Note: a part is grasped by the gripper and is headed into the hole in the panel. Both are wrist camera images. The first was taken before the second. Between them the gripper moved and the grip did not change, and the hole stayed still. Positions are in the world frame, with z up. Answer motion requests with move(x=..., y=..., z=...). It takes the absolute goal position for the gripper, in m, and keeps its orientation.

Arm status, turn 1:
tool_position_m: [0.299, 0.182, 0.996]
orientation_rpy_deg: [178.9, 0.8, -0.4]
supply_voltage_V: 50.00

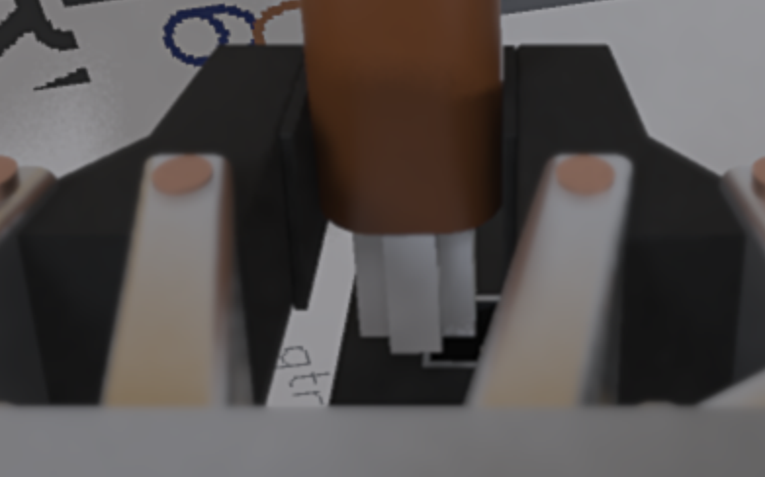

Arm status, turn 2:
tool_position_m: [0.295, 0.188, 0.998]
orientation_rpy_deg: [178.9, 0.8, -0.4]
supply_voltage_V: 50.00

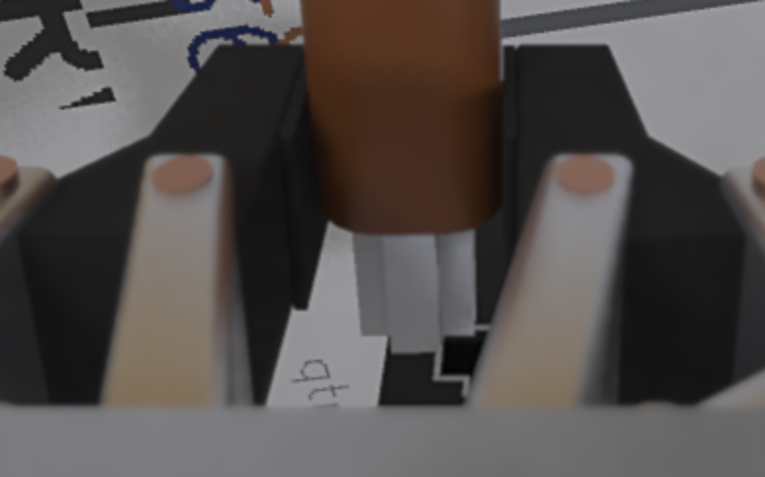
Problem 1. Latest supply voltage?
50.00 V

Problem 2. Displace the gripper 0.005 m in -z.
move(x=0.295, y=0.188, z=0.993)

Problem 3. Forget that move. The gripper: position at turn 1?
[0.299, 0.182, 0.996]
